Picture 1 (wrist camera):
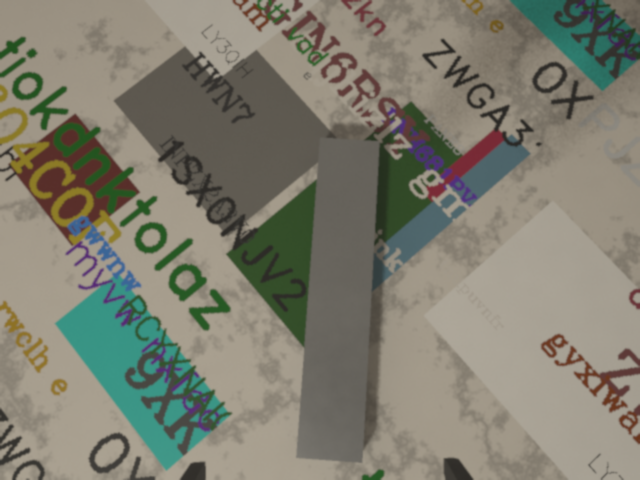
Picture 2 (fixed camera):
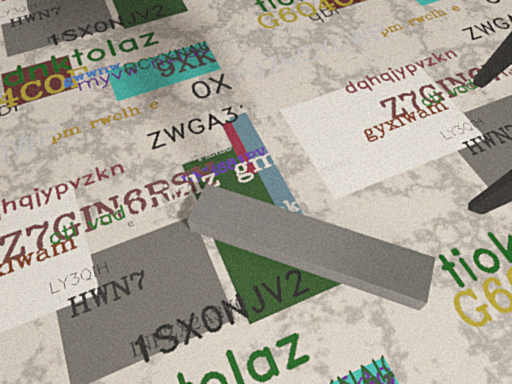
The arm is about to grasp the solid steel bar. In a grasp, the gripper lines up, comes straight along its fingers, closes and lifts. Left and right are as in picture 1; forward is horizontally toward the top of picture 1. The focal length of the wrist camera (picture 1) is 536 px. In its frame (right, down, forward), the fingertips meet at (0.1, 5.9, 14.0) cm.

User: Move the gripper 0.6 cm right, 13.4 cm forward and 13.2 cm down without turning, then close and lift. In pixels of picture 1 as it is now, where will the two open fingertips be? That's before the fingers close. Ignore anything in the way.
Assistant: (277, 153) and (390, 151)

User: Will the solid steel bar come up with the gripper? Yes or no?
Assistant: No
